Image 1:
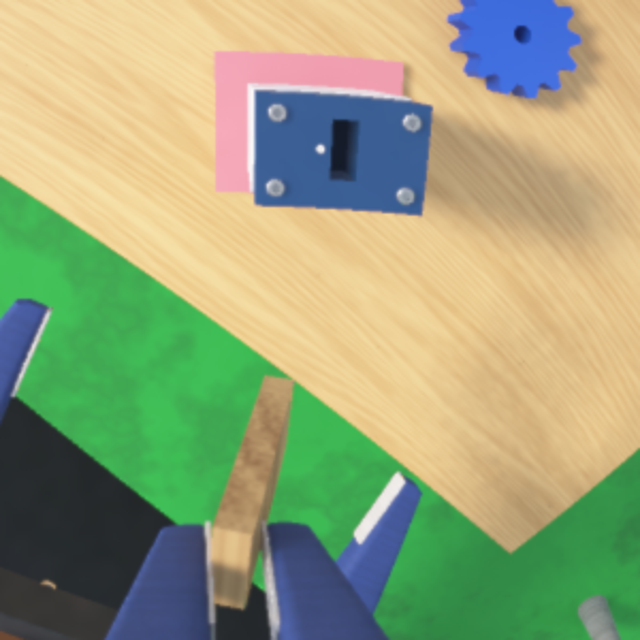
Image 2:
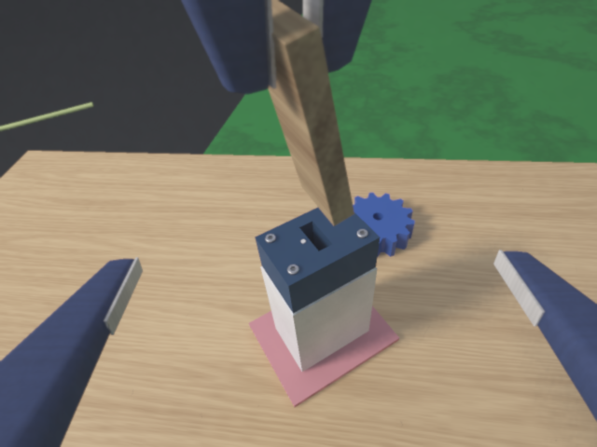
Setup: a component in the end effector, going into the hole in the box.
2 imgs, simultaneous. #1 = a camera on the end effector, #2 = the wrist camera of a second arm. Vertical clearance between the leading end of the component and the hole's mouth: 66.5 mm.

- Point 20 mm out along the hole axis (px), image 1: (357, 161)
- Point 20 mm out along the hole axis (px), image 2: (313, 204)

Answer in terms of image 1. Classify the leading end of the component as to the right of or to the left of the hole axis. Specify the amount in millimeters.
Left, 19.6 mm

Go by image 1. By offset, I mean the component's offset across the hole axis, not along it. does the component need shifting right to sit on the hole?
yes
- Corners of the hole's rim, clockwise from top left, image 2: (299, 227), (312, 221), (332, 244), (318, 251)
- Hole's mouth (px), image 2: (315, 235)
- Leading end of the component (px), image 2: (327, 200)
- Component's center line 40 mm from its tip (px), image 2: (283, 39)
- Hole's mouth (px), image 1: (344, 150)

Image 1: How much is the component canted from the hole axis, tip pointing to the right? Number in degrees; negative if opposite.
+11

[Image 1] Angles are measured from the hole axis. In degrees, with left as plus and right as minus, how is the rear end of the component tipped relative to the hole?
+11°
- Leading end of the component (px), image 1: (276, 411)
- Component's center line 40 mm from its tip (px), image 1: (234, 555)
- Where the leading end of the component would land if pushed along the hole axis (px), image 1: (264, 292)
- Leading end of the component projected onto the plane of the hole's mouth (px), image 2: (330, 330)

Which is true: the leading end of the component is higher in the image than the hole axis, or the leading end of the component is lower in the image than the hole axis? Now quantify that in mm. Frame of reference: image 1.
Lower, 42.3 mm

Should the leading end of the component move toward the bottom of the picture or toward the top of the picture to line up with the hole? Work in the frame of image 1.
Up

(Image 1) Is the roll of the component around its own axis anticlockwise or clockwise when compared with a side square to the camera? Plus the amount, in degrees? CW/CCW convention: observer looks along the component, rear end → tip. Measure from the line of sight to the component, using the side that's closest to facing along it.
Anticlockwise, 8°
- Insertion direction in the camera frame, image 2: [0.07, 0.67, 0.74]

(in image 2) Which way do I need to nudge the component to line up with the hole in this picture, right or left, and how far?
Left, 4.1 mm

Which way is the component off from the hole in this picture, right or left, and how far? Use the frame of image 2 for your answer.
Right, 4.1 mm

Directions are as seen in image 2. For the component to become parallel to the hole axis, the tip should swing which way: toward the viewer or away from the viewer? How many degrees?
Toward, 6°
